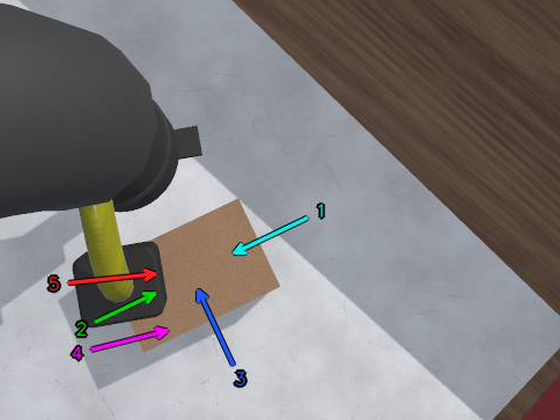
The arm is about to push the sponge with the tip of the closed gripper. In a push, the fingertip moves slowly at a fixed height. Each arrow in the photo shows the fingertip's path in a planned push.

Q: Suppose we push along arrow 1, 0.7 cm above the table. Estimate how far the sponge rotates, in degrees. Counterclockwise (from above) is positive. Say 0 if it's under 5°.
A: 0
